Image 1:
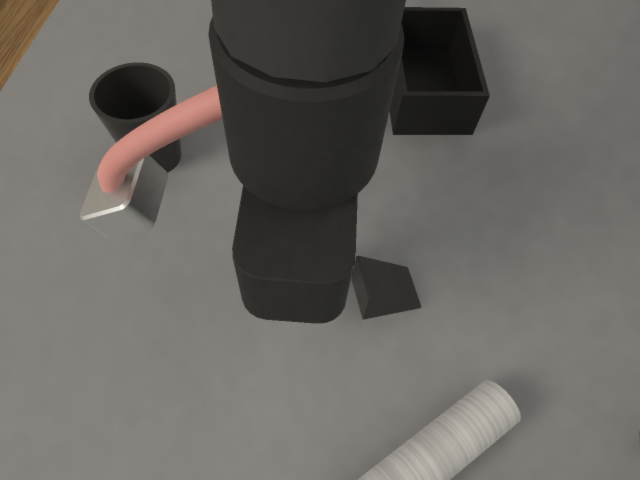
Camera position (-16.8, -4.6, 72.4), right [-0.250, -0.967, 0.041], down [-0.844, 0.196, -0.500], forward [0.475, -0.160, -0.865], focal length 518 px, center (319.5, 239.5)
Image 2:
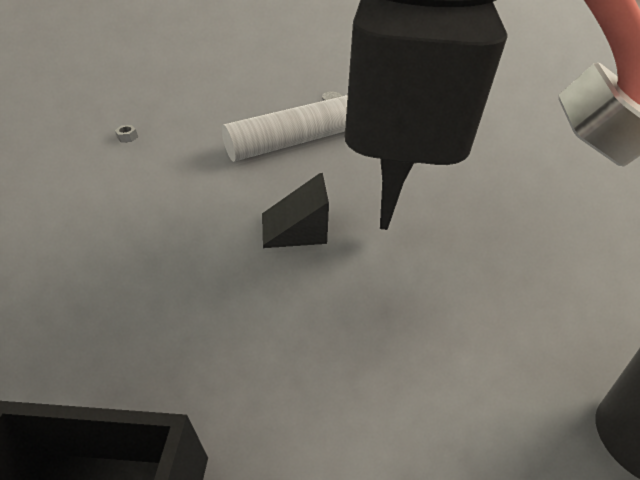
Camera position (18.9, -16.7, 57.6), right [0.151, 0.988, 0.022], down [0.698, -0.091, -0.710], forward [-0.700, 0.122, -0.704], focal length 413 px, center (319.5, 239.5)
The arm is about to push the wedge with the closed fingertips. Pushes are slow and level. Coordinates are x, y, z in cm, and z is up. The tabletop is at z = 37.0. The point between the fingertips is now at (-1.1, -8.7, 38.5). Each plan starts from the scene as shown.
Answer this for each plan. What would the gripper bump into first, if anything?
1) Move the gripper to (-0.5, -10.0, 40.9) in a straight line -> Nothing
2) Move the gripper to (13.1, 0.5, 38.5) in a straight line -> The cup
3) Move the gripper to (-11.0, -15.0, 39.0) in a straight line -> Nothing
